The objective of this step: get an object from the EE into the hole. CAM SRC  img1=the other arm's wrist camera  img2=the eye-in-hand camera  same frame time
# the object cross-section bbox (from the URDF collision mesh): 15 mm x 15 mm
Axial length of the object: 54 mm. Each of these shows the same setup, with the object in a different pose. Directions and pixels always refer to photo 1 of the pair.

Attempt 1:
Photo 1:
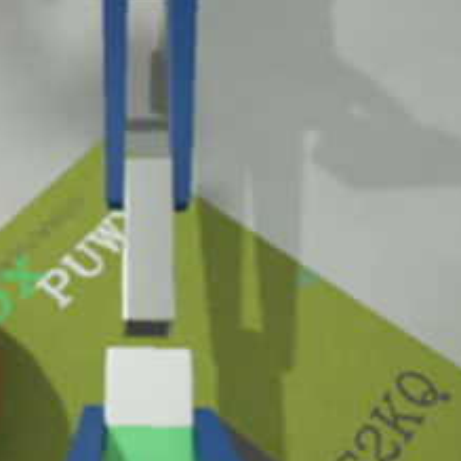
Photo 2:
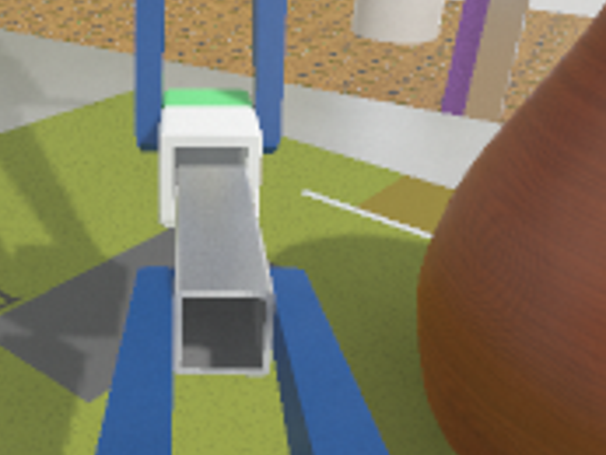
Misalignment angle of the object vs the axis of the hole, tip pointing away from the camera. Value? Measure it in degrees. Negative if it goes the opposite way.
0
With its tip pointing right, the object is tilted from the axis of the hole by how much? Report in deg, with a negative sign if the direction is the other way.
0
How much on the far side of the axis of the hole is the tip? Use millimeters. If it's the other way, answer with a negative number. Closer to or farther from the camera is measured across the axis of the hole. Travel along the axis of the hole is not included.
0.0
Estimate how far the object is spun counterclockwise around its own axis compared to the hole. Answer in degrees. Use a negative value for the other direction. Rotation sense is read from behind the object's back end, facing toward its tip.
0
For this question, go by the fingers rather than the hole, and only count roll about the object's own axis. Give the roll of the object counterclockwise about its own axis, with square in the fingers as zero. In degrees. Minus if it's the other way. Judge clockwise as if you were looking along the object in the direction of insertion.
0
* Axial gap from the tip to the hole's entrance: 10.3 mm

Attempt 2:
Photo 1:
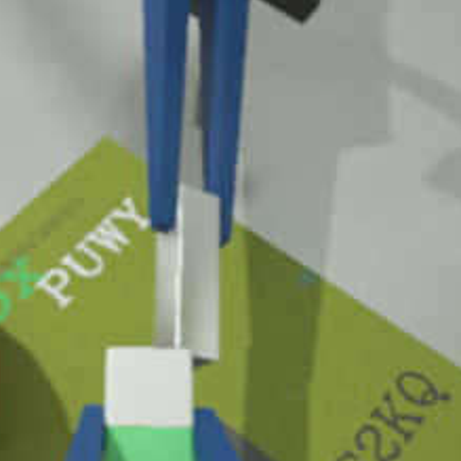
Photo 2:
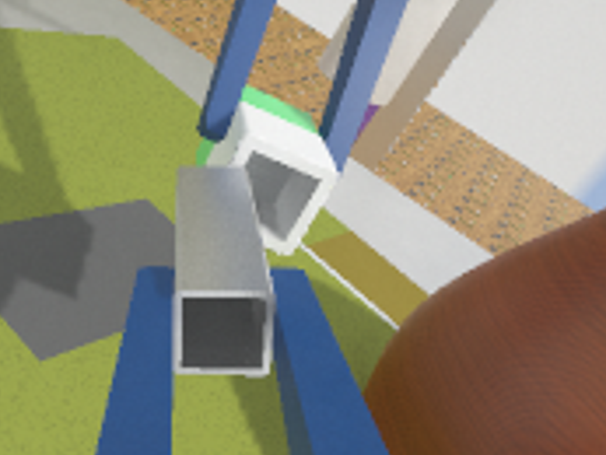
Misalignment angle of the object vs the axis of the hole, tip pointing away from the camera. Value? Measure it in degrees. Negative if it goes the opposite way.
2
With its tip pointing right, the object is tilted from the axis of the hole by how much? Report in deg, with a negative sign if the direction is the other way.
-2
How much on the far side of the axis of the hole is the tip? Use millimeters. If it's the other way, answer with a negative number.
5.9
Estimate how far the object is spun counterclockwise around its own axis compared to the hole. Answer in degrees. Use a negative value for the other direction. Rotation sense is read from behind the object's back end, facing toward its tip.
25
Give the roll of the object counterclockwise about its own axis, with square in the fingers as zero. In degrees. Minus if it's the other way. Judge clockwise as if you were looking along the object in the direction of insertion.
0
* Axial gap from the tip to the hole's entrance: 1.8 mm

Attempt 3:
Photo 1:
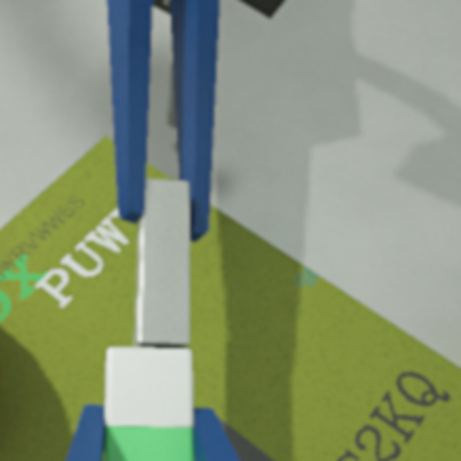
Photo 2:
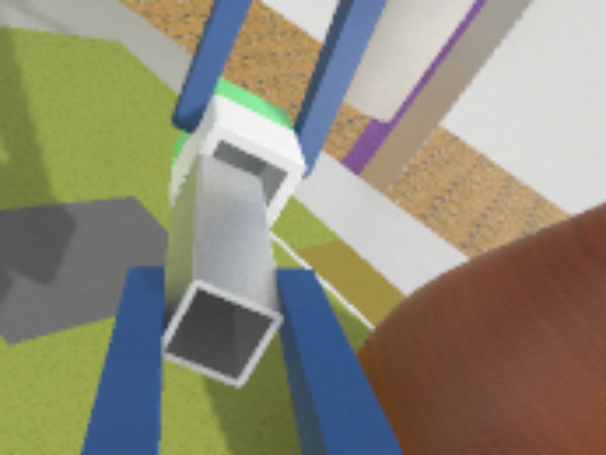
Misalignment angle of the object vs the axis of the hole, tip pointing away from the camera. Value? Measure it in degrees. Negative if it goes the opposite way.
0
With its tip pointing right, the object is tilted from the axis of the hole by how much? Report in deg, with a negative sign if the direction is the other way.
-1
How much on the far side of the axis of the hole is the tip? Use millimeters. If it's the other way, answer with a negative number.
2.3
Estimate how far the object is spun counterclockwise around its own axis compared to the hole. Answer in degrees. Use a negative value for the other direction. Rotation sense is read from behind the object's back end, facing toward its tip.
2
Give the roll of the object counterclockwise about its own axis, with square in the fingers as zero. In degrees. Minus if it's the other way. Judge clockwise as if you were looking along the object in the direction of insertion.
-24
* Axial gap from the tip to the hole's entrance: 4.1 mm

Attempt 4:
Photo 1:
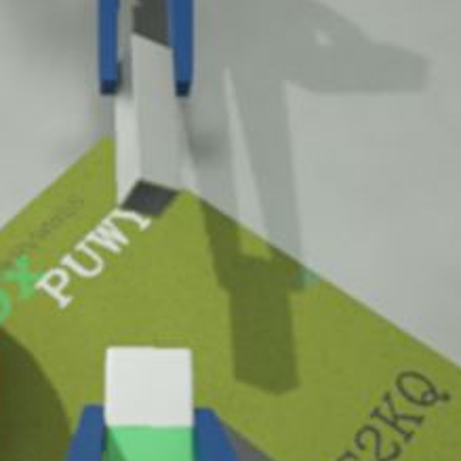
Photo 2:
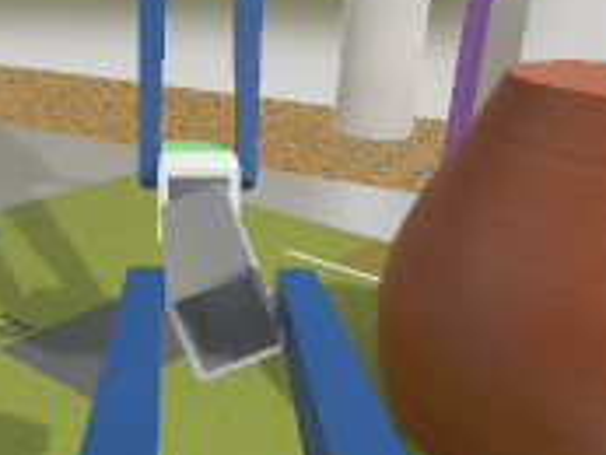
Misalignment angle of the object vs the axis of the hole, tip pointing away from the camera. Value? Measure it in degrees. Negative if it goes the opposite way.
0
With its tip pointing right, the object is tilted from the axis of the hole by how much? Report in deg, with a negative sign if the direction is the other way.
2
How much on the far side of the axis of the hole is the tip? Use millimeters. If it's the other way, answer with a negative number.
-8.3
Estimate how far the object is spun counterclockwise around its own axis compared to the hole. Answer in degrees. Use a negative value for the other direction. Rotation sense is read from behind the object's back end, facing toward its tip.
23
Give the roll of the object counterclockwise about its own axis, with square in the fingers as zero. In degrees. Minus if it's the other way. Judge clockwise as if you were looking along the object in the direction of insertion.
23
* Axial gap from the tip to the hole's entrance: 48.8 mm

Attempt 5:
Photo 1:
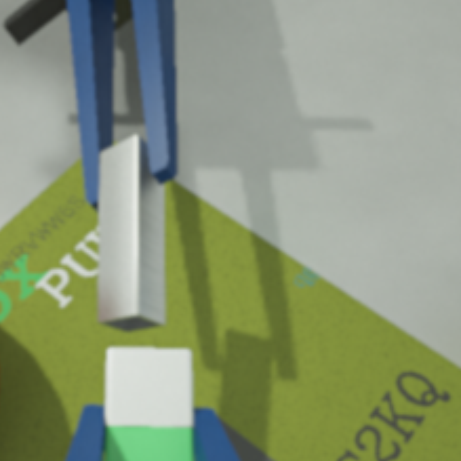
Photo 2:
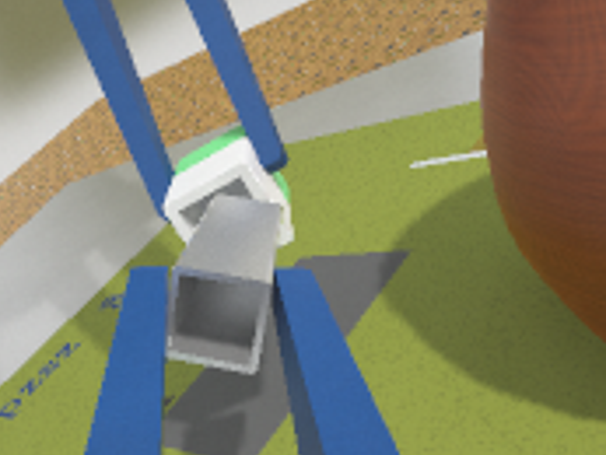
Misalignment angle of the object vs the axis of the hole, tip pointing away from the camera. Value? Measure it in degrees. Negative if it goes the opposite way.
8
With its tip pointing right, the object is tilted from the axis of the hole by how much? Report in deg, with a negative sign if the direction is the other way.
0
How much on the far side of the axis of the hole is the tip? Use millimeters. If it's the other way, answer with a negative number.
-0.2
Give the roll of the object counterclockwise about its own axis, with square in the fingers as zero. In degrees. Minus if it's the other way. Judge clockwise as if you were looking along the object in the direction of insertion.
-7
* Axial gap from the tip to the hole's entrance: 11.8 mm
